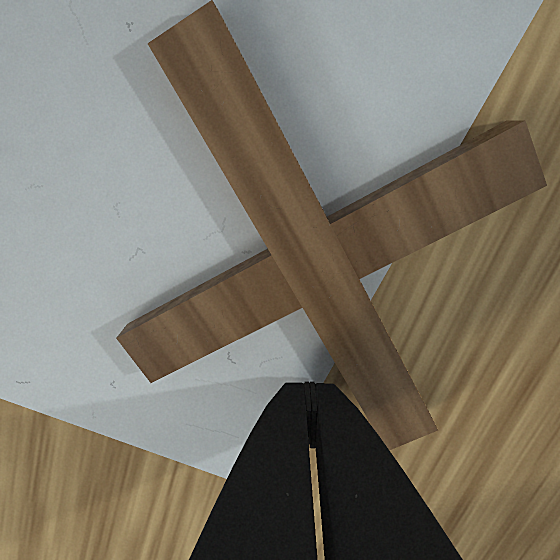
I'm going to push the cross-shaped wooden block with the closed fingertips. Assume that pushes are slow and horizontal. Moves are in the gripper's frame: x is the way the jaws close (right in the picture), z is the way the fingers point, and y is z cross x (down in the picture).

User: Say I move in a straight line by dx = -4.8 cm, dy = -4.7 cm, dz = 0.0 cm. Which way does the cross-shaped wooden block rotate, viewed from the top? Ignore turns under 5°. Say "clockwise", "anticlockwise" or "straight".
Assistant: clockwise
